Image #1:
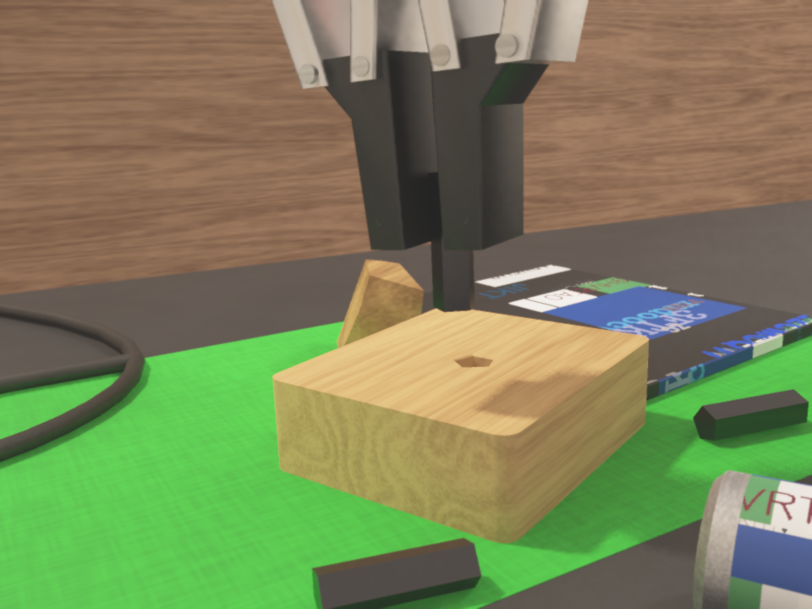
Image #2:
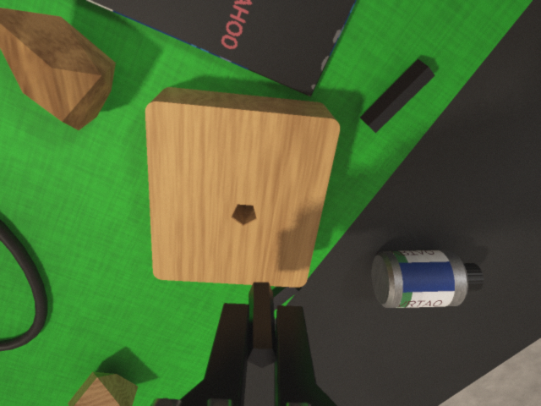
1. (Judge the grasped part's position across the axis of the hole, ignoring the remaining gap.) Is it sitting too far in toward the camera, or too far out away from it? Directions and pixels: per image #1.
Too far in toward the camera
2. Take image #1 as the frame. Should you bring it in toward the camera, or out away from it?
Out away from it
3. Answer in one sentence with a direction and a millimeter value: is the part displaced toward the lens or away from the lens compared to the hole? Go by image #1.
It is displaced 24.5 mm toward the lens.
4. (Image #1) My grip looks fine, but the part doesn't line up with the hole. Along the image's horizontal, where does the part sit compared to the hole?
To the left of it.
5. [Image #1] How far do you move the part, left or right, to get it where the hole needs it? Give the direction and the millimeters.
4.9 mm right
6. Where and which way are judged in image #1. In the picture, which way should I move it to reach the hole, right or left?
right
